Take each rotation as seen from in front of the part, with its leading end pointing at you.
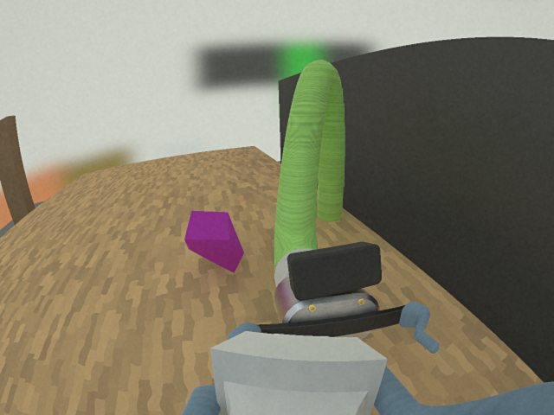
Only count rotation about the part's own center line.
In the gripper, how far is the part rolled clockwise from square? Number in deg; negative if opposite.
-8

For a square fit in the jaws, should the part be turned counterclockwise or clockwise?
clockwise
